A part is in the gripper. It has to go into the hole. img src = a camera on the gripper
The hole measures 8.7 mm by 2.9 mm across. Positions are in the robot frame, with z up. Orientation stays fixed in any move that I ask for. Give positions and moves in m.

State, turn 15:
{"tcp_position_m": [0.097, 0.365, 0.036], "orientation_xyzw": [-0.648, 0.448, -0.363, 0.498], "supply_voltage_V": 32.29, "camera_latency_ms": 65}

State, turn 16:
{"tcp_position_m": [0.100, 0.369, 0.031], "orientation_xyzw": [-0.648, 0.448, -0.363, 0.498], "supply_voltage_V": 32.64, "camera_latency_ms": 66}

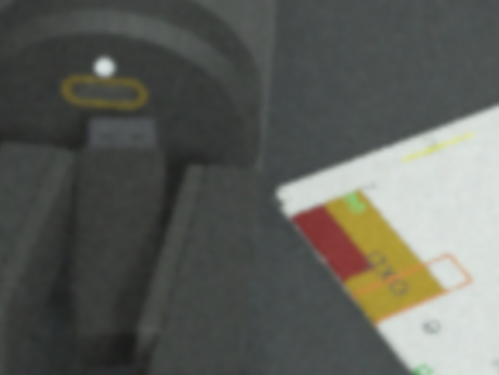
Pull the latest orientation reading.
[-0.648, 0.448, -0.363, 0.498]
